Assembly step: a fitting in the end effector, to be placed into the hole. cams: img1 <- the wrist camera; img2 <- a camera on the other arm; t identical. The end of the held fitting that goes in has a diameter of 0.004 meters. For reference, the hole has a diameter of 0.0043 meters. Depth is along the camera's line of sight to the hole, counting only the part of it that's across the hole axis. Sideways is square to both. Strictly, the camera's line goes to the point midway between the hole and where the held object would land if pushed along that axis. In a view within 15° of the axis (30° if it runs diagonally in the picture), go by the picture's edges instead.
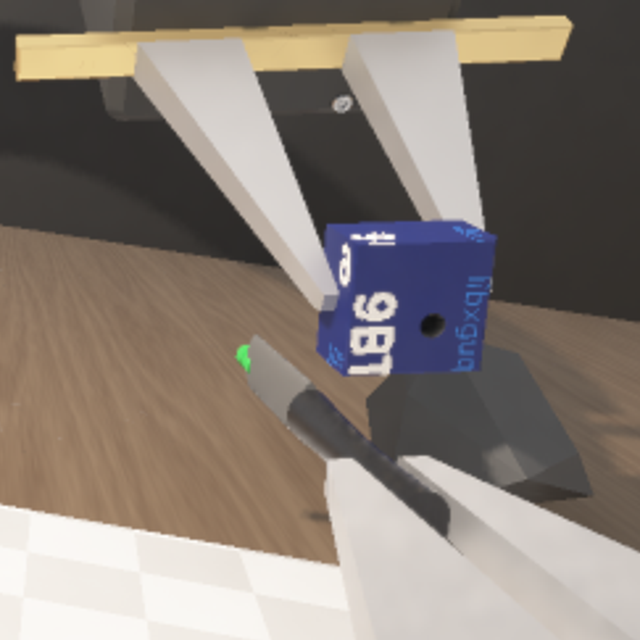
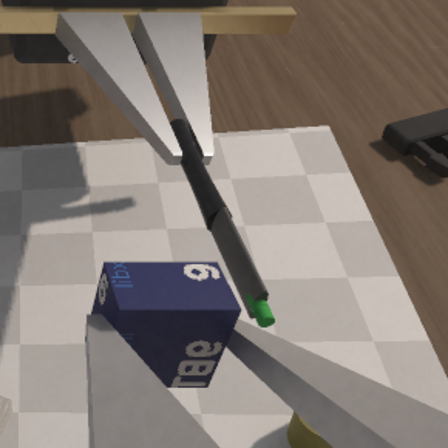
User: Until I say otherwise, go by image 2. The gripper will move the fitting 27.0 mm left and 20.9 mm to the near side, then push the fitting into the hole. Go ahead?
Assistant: No. Tilt the fitting's rear end 2 degrees left and 3 degrees to the far side, pivoting on its tip. Then make that move, and guide it straight in.
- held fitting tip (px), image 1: (246, 355)
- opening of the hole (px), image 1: (432, 325)
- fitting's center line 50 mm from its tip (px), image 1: (335, 439)
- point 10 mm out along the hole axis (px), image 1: (455, 341)
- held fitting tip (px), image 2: (266, 322)
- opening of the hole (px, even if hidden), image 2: (132, 310)
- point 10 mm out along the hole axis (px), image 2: (122, 282)
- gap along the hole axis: 0.3 mm
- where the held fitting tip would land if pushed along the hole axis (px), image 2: (267, 323)
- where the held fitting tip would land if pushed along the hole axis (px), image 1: (246, 354)
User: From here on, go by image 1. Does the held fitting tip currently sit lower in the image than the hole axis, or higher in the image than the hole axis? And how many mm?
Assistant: lower, 5.6 mm
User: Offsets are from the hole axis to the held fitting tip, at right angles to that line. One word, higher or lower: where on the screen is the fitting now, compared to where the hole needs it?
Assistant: lower
